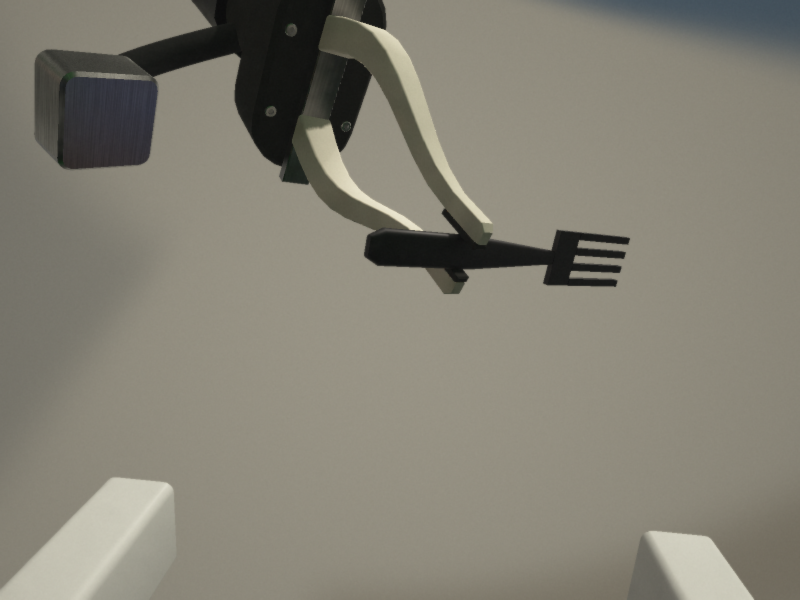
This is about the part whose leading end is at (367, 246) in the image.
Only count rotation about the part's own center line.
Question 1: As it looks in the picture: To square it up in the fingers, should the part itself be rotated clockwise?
Yes

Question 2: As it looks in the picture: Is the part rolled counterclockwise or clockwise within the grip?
Counterclockwise

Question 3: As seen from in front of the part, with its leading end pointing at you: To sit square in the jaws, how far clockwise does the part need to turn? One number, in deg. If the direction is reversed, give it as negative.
+22
